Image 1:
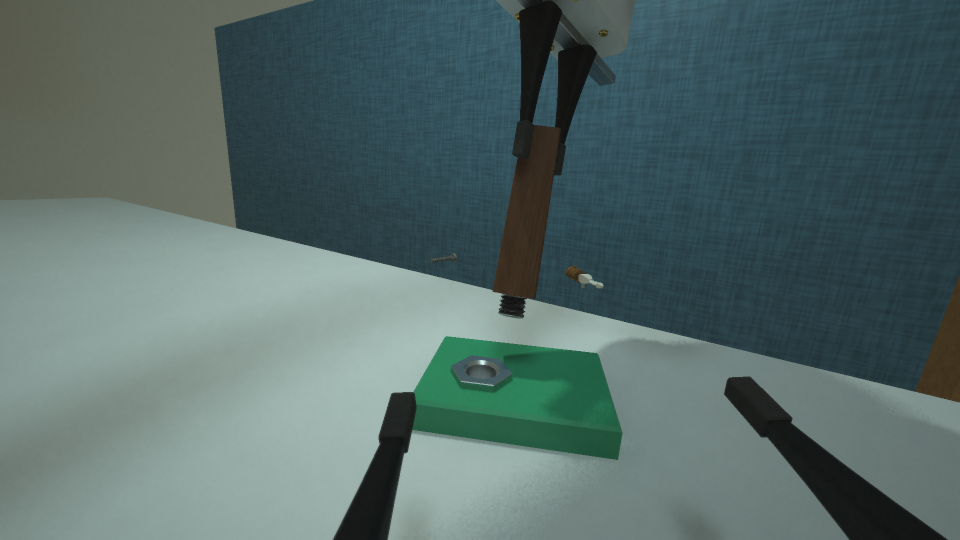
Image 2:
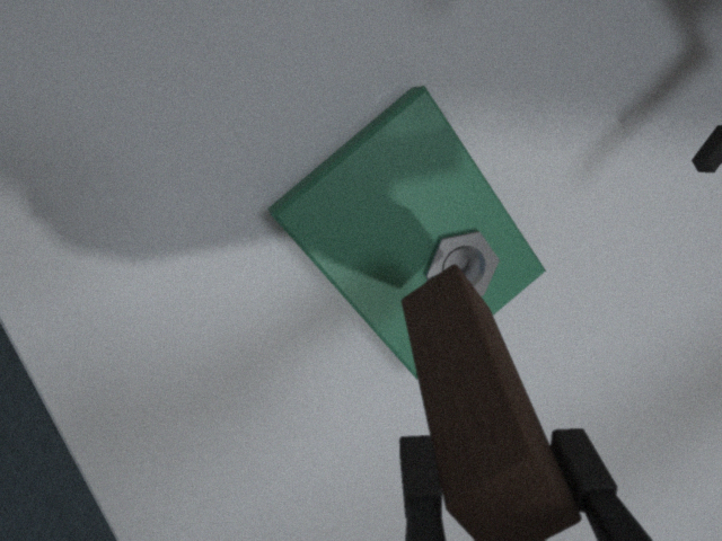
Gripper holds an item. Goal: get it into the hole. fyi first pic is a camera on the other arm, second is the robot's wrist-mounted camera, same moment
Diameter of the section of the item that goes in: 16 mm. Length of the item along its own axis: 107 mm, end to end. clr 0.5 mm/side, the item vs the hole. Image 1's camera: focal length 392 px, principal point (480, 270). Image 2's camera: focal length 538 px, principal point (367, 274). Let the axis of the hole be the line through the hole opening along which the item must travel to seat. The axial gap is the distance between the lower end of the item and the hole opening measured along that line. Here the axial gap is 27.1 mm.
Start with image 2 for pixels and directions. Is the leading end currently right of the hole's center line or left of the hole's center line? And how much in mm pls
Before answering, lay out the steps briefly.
Leading end at (441, 291), hole at (463, 268)
Gap along the axis ≈ 27.1 mm
Pushed straight in, it lands at (417, 271)
Its miss has a component of 46.4 px left
Scale that way ≈ 2.16 px/mm
Offset = 46.4 / 2.16 = 21.5 mm
So: Left, 21.5 mm

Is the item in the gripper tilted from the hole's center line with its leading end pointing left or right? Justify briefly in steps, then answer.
Leading end at (441, 291)
50 mm back along its center line: (463, 360)
If it were straight, that would be at (504, 345)
The difference has a component of 37.4 px left
At about 3.1 px/mm, that's 37.4 / 3.1 = 12.1 mm
Its rear end leans asin(12.1 / 50) = 14° that way, so its leading end points right
So: Right

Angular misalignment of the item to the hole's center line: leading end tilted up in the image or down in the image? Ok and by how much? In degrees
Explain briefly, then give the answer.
Leading end at (441, 291)
50 mm back along its center line: (463, 360)
If it were straight, that would be at (504, 345)
The difference has a component of 13.5 px down in the image
At about 3.06 px/mm, that's 13.5 / 3.06 = 4.4 mm
Its rear end leans asin(4.4 / 50) = 5° that way, so its leading end points up in the image
So: Up, 5°

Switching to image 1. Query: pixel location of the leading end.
(510, 315)

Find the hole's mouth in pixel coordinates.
(481, 369)

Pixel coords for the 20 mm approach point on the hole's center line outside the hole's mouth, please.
(483, 336)

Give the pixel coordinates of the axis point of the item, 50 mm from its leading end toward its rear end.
(525, 230)

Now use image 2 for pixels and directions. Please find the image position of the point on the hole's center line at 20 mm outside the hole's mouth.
(484, 282)

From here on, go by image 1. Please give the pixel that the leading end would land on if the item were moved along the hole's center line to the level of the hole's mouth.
(507, 357)

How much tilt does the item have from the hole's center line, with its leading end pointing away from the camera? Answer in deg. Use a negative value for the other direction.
-14

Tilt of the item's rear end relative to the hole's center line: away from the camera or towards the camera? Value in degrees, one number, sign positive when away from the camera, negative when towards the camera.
14
